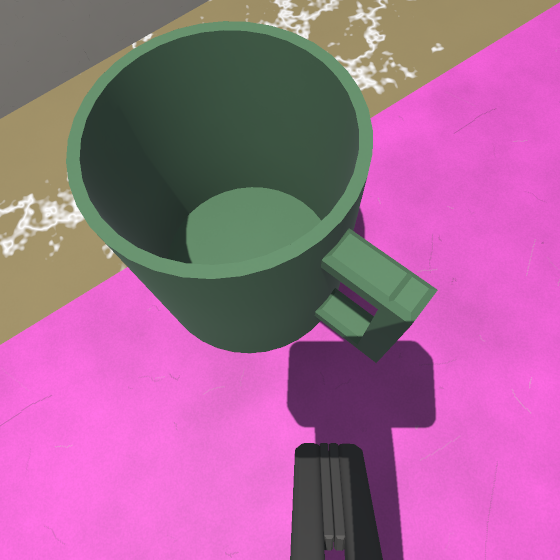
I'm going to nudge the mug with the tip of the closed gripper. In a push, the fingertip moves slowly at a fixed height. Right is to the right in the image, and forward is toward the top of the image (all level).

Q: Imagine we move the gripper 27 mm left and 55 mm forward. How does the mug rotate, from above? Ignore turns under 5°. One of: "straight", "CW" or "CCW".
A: CW
